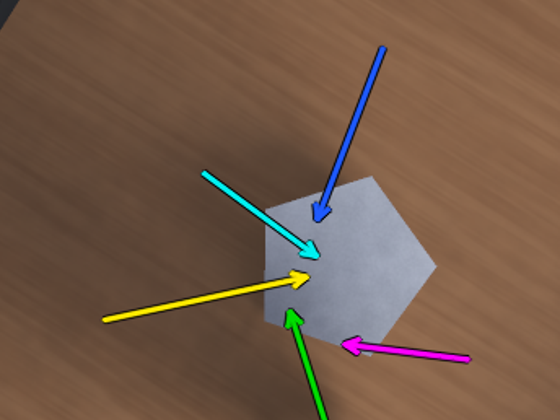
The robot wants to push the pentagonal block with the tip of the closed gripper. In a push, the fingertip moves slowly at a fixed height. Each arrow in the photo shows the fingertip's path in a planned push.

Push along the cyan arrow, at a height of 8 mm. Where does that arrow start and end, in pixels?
From [204, 173] to [315, 255]

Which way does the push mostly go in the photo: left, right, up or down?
right

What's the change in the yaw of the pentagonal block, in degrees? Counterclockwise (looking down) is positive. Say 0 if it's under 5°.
0
